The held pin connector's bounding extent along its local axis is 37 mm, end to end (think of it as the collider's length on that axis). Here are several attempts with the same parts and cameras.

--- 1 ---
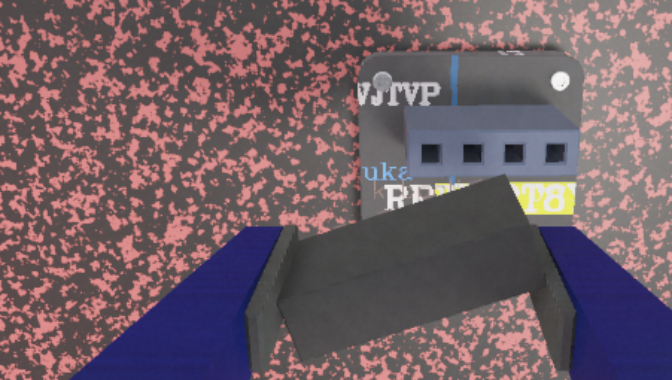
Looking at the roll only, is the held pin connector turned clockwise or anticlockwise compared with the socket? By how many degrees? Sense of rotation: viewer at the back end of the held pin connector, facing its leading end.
Anticlockwise, 19 deg

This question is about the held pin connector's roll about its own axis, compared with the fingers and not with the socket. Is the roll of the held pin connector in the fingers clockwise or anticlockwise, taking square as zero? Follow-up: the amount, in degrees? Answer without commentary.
Anticlockwise, 19 deg

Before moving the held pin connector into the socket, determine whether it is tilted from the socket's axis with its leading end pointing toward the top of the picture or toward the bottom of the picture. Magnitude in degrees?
0 deg

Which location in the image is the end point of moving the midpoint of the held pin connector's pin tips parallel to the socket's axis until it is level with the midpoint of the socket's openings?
(406, 177)

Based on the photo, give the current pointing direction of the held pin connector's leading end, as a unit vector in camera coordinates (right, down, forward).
[-0.01, -0.35, 0.94]

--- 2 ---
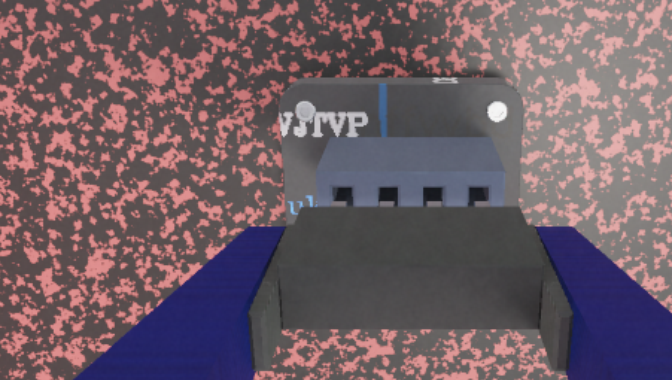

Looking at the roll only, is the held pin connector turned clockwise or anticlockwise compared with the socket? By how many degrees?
0 deg

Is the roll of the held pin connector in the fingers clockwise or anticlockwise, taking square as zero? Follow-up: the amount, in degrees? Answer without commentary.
0 deg

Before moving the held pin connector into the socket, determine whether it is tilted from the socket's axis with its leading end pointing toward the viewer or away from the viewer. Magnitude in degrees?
0 deg

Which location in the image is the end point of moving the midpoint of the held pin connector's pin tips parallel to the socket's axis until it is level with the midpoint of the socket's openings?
(410, 197)

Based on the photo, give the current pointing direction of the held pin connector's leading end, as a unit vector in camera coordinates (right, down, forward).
[0.00, -0.37, 0.93]

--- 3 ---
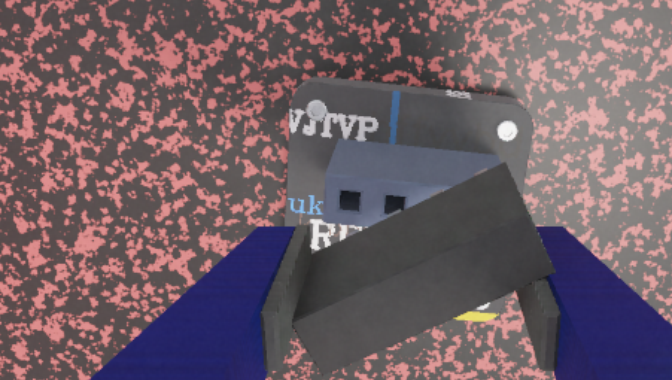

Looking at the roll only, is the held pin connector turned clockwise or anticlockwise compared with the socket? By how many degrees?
Anticlockwise, 33 deg

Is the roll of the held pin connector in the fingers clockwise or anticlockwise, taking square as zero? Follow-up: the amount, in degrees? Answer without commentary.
Anticlockwise, 26 deg

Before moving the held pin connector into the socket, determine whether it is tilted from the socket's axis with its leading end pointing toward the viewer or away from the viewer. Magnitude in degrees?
0 deg

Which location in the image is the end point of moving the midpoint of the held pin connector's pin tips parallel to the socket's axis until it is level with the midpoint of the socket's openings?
(417, 197)

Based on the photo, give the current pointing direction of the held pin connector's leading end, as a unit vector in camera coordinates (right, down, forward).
[0.00, -0.37, 0.93]

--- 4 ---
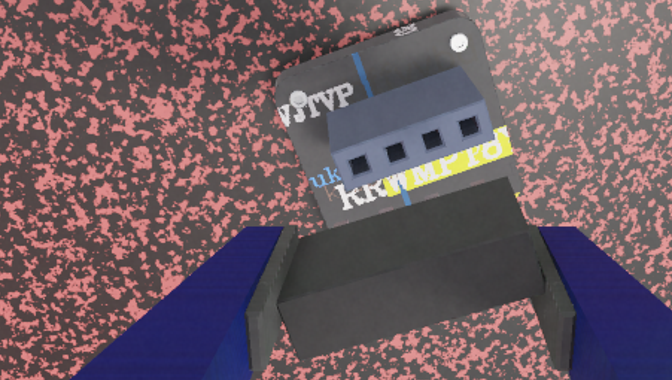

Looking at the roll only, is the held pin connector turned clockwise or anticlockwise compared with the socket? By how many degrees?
Clockwise, 1 deg

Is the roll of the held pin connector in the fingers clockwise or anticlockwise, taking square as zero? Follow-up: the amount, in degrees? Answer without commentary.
Anticlockwise, 17 deg

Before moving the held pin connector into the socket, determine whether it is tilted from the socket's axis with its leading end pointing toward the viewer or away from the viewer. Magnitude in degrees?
Away, 8 deg

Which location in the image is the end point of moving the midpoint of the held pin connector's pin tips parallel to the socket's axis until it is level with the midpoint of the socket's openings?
(390, 144)

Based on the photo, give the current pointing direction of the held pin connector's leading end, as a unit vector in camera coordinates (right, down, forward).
[0.00, -0.37, 0.93]

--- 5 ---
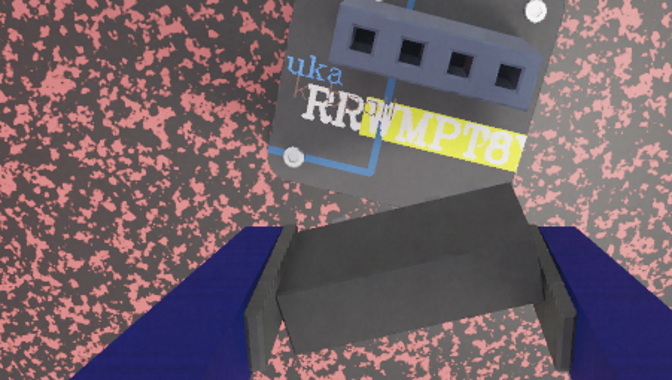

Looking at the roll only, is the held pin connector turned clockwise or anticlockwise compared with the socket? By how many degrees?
Anticlockwise, 28 deg

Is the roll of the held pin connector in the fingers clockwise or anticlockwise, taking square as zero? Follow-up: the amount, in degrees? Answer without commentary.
Anticlockwise, 14 deg

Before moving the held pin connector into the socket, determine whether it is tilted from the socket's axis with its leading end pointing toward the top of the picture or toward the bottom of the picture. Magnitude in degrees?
0 deg

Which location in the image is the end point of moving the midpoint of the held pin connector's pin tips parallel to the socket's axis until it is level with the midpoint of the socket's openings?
(410, 205)

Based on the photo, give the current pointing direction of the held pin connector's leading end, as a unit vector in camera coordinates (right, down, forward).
[0.00, -0.37, 0.93]
